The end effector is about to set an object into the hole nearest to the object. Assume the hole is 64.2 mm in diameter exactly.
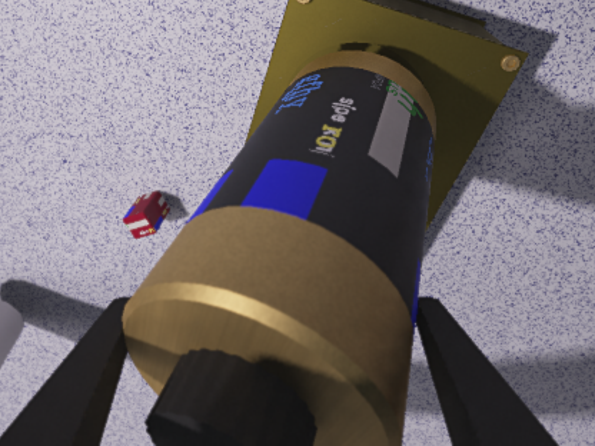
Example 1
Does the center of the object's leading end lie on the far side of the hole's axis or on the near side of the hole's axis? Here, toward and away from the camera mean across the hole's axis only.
Near side
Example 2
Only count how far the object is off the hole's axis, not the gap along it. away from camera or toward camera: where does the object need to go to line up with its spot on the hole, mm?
away from camera, 1.8 mm
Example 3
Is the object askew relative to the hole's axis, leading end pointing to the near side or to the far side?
Near side
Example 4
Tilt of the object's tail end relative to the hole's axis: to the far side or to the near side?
Far side
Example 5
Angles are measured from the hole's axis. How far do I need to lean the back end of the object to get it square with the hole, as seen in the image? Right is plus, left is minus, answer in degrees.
13.8°
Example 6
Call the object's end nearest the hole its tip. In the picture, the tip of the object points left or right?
right
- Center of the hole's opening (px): (353, 112)
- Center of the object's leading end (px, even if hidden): (357, 117)
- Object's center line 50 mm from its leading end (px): (326, 194)
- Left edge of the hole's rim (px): (282, 116)
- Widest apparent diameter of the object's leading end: 142 px
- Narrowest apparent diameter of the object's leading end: 117 px
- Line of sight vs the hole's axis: 24.7°
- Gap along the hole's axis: 9.6 mm
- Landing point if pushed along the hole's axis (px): (356, 108)
